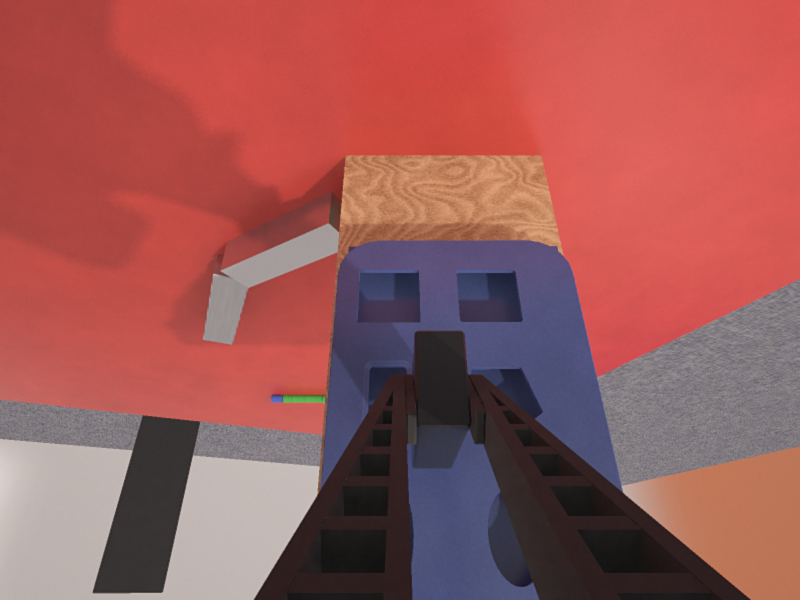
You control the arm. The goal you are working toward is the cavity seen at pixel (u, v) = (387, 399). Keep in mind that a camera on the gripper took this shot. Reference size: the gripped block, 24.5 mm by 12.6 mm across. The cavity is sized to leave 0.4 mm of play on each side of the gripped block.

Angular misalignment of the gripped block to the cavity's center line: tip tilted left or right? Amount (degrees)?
0 deg
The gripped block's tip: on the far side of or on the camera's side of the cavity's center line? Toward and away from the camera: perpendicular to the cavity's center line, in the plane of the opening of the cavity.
camera's side
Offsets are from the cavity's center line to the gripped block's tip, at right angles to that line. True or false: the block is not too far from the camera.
True
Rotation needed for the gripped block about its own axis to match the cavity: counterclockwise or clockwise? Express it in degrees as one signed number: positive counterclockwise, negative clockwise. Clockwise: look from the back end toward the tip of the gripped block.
0
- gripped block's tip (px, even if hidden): (431, 428)
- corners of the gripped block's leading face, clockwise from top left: (412, 393), (447, 393), (451, 467), (413, 467)
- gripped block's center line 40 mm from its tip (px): (440, 381)
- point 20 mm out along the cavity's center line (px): (386, 377)
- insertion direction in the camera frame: [0.00, 0.52, 0.86]
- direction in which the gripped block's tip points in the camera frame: [0.00, 0.52, 0.86]
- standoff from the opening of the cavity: 8 mm
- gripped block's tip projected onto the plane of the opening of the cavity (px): (429, 435)
